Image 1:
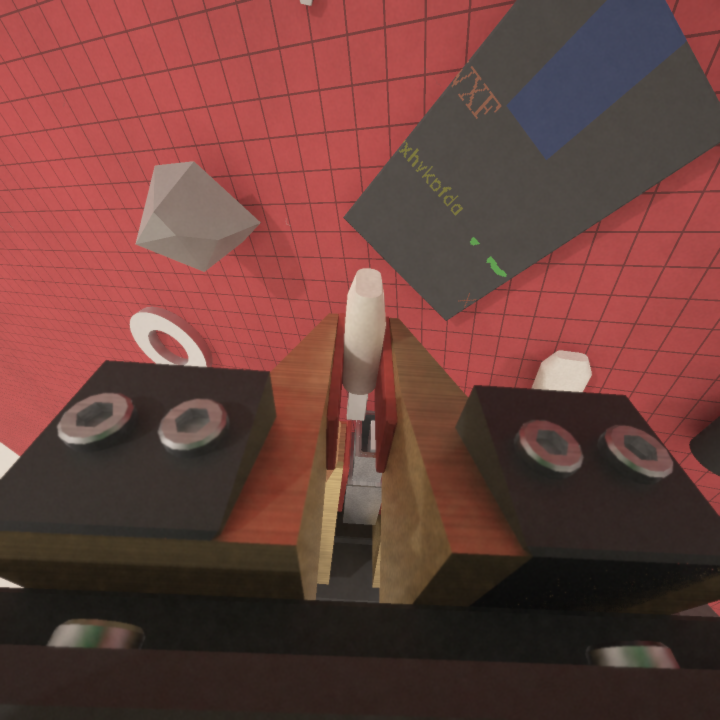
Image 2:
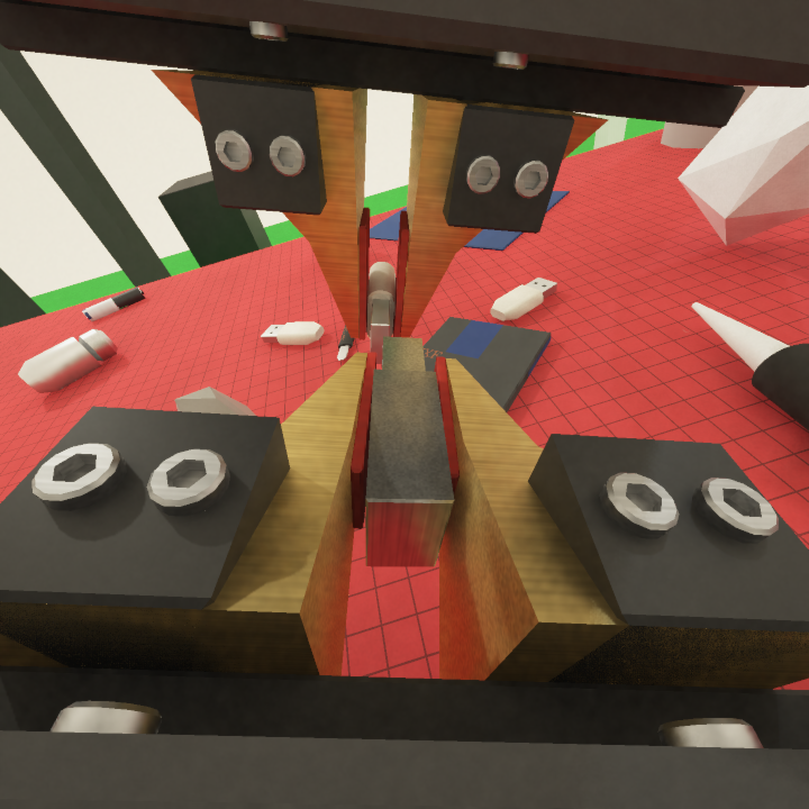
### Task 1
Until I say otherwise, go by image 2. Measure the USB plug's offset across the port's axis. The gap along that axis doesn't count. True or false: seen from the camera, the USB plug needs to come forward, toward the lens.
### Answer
True
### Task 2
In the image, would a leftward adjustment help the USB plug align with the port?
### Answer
No
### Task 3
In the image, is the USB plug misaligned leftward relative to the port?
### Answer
Yes
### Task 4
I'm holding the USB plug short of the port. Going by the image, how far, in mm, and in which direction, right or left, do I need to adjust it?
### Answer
4.9 mm, right
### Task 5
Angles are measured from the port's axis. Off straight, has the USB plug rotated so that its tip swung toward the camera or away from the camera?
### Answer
Away from the camera
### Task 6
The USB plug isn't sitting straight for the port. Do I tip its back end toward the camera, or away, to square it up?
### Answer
Away
